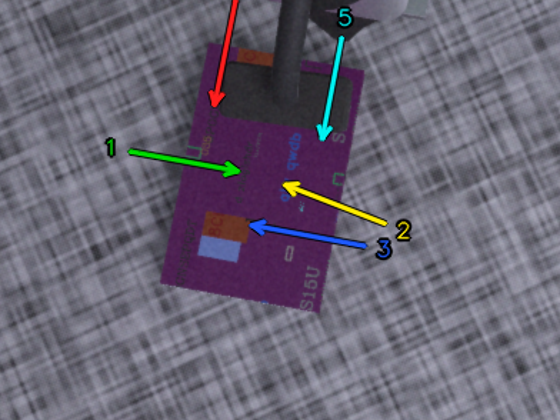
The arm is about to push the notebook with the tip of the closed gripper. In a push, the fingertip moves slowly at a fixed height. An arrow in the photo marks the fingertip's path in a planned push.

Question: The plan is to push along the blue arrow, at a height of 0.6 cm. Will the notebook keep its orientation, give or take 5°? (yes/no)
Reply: no
